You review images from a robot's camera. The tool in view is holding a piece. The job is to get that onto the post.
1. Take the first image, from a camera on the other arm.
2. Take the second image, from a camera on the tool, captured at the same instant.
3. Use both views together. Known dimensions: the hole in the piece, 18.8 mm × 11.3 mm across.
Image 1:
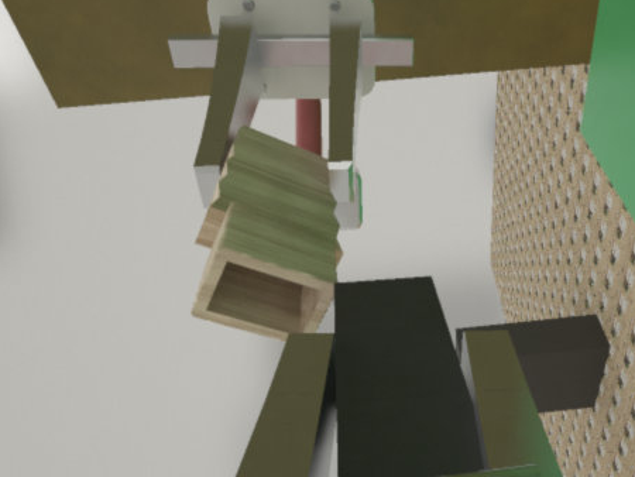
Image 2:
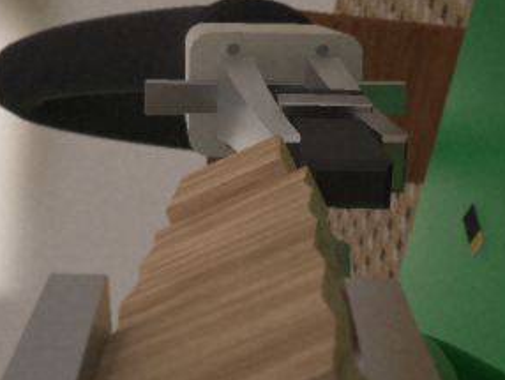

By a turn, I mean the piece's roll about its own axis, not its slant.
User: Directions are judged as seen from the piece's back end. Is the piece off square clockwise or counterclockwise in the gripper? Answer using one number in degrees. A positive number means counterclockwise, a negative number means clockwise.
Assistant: 27
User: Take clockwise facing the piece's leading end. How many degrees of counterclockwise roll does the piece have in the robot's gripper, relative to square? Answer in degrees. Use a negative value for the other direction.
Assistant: -27
